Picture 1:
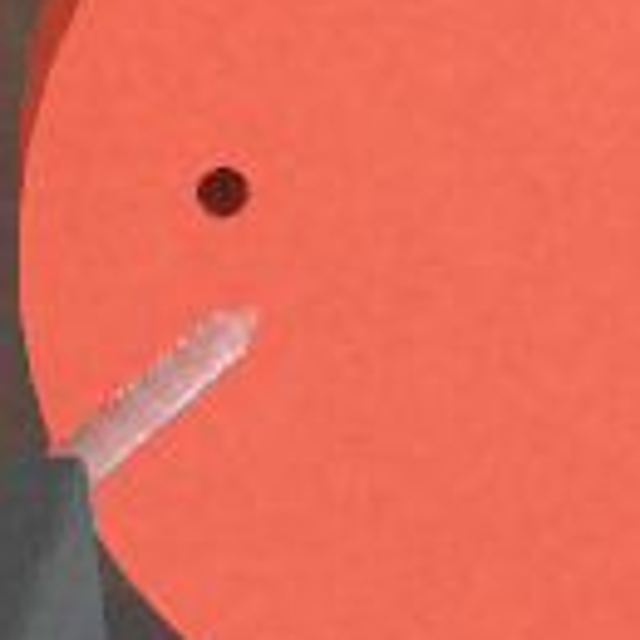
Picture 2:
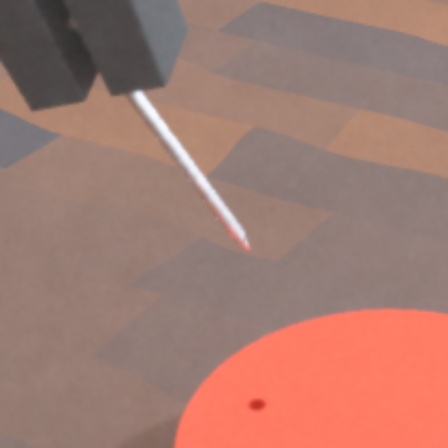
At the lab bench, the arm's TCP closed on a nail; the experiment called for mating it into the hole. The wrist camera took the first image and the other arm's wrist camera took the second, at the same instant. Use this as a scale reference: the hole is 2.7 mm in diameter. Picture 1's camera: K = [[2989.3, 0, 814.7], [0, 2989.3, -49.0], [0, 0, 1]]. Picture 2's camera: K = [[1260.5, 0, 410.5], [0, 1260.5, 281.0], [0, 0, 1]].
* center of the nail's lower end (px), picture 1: (257, 307)
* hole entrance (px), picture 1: (223, 193)
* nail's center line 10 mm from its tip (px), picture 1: (147, 402)
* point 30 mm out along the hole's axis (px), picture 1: (269, 405)
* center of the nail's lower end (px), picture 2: (249, 250)
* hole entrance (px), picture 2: (257, 404)
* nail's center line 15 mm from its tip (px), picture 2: (187, 166)
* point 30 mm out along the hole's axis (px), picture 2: (243, 233)
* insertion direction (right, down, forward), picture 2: [-0.01, 0.82, 0.57]
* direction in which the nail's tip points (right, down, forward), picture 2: [0.48, 0.72, 0.49]
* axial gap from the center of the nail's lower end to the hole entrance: 25.4 mm
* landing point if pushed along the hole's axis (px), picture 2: (260, 393)
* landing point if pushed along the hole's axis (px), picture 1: (219, 142)

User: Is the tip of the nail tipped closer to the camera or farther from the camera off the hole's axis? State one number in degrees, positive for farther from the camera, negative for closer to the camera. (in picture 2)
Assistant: -5

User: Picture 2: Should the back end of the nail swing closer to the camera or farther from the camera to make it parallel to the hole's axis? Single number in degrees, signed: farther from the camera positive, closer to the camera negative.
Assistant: -5

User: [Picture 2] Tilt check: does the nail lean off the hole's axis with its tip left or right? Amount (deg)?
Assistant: 29 degrees right

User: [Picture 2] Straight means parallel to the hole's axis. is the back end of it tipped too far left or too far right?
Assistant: left

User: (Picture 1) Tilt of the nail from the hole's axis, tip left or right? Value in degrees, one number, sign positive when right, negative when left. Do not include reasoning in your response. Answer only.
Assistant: 29
